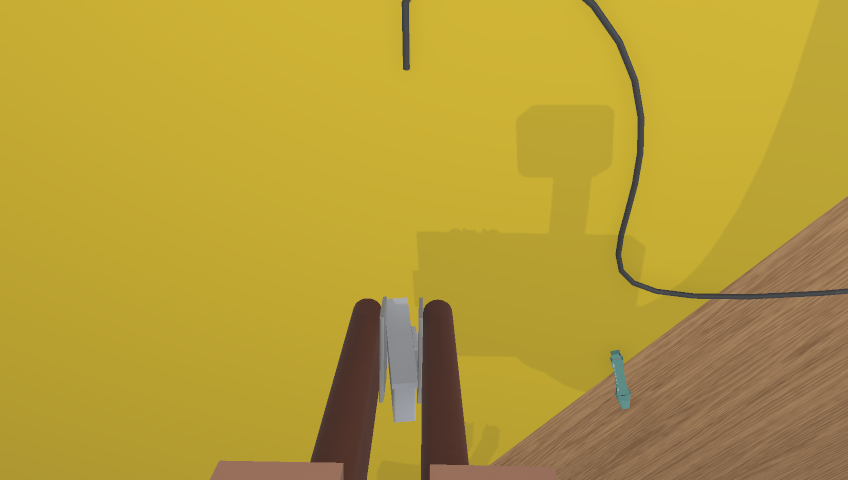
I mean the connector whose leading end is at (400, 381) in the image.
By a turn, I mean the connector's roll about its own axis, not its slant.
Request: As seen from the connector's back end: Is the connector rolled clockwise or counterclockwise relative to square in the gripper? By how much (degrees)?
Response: 7° counterclockwise

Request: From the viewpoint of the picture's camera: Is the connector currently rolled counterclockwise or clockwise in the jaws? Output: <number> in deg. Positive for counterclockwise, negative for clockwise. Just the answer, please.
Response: 7

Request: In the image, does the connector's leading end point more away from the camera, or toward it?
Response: away

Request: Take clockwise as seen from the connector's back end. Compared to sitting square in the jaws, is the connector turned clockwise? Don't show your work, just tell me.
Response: no
